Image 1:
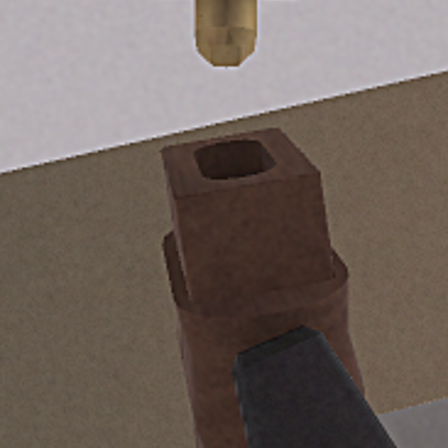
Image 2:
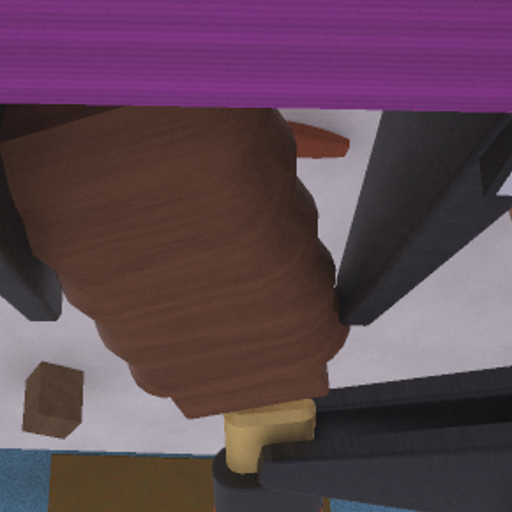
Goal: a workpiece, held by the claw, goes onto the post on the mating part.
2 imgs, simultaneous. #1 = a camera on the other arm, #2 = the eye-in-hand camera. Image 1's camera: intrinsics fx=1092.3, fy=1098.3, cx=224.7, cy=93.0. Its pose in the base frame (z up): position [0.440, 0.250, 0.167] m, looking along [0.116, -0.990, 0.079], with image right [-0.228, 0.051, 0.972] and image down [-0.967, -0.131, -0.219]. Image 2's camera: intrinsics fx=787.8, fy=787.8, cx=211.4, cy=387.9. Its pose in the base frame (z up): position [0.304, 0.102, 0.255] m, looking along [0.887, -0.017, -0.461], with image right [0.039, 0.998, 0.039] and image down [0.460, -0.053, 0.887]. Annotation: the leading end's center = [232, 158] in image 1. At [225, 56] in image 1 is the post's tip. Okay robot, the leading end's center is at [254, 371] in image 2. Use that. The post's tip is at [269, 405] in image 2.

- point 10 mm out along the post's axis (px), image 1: [225, 135]
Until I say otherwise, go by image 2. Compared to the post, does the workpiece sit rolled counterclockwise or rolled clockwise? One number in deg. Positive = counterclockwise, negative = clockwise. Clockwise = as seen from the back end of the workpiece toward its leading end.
-5
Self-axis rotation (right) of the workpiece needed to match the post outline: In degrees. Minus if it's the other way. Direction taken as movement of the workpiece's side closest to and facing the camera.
5
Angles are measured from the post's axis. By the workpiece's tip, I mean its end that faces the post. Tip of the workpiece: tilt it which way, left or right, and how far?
15° to the left
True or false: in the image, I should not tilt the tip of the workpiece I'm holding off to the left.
False
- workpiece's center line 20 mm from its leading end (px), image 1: [255, 304]
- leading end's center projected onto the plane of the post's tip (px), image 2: [254, 410]
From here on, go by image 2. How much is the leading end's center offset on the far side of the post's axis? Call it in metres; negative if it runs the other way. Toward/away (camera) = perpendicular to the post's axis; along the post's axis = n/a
-0.0014
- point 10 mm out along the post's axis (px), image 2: [270, 375]
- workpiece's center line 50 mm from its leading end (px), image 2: [166, 213]
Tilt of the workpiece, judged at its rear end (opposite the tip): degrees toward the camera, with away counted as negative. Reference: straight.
11°
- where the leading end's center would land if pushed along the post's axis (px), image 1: [233, 61]
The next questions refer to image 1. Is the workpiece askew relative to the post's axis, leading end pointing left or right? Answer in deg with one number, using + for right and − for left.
-9
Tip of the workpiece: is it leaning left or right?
Left.
